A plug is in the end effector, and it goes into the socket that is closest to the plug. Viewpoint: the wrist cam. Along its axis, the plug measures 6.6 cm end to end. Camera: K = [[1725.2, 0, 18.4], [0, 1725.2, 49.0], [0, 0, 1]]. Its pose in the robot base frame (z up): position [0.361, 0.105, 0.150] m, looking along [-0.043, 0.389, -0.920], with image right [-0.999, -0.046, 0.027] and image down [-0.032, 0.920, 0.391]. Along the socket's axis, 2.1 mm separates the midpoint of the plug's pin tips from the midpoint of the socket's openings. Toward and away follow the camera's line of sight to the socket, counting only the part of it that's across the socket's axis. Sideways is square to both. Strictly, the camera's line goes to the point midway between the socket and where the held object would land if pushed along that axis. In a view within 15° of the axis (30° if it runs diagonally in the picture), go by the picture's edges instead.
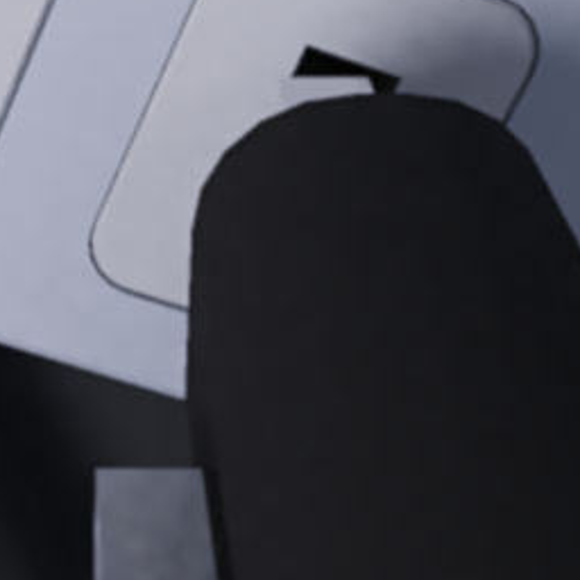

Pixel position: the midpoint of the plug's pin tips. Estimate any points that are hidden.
[315, 162]
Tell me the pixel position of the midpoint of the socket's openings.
[309, 151]
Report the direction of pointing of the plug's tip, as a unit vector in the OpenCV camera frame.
[0.01, -0.44, 0.90]
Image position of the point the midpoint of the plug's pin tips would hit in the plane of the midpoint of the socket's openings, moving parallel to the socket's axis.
[310, 149]
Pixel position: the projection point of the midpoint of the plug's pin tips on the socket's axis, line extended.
[315, 164]
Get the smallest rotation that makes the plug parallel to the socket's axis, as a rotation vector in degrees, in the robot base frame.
[3, -2, 0]
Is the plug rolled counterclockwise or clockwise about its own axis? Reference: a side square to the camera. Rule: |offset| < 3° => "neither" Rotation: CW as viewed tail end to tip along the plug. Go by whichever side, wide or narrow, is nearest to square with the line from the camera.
clockwise
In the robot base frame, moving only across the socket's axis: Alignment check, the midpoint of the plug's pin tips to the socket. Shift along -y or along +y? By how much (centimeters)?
0.02 cm +y
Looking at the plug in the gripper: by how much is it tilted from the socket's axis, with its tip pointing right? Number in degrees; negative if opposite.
3
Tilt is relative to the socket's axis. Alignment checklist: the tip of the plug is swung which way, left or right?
right
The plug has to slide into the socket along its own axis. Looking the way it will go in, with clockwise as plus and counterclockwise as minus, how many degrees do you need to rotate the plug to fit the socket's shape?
+21°
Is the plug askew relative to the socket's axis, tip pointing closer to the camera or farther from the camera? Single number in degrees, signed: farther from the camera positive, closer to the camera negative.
-2
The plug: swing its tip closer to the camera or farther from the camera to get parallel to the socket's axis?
farther
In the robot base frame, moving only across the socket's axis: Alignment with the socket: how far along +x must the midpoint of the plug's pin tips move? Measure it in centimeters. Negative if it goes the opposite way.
0.00
